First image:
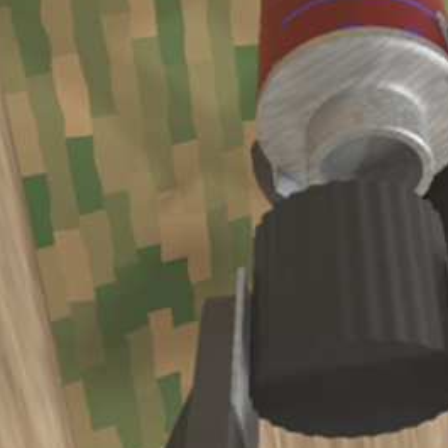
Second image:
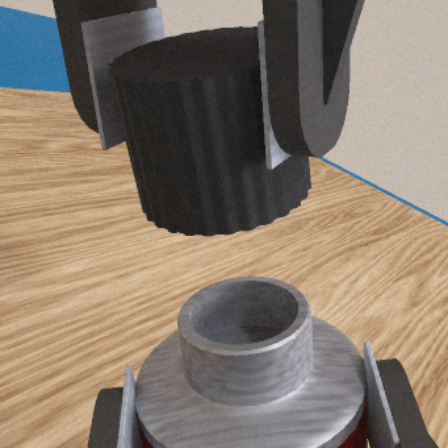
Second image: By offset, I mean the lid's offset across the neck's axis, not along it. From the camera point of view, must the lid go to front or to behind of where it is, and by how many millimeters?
To front, 8 mm
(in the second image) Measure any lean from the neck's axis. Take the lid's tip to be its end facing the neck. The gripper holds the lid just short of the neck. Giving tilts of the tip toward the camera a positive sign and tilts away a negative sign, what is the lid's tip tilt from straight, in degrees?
-4°
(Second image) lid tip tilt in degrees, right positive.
3
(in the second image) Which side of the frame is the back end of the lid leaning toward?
Left
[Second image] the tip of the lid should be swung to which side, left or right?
left
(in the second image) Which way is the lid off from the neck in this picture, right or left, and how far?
Left, 1 mm
